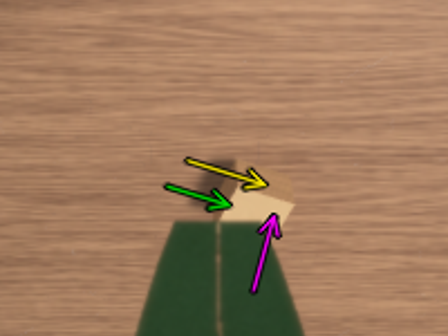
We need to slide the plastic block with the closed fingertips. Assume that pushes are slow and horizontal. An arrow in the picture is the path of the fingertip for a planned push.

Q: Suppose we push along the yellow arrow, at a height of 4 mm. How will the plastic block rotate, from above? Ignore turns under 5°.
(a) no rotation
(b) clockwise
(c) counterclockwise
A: b

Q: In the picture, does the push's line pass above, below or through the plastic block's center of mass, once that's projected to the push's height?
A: Above it

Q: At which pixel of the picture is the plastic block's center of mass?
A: [252, 203]

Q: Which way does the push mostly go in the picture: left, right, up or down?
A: right

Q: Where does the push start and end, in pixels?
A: From [187, 160] to [264, 184]
